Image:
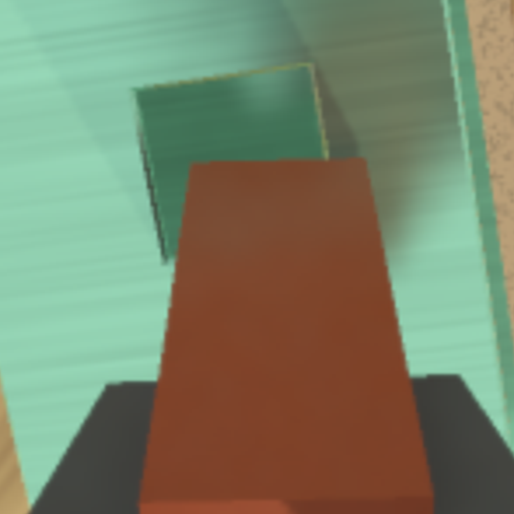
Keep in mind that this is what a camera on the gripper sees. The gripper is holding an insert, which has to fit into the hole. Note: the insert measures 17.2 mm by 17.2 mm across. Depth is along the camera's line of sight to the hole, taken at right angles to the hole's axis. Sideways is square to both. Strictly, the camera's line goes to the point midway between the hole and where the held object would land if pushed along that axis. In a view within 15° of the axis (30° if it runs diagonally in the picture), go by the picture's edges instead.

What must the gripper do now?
Tilt the insert's rear end 6 degrees left and 4 degrees to the far side, pivoting on its tip. Twist it 8 degrees counterclockwise, as seen from its rear end. Shift the insert 7.1 mm left and 5.0 mm to the near side. Then guide it straight in.
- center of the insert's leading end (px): (280, 243)
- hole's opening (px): (236, 166)
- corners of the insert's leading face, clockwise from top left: (190, 162), (365, 157), (367, 323), (197, 326)
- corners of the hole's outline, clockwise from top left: (133, 92), (308, 67), (337, 238), (167, 260)
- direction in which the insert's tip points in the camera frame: [0.01, -0.32, 0.95]
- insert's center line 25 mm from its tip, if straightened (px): (247, 332)
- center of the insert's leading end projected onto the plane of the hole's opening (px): (282, 236)
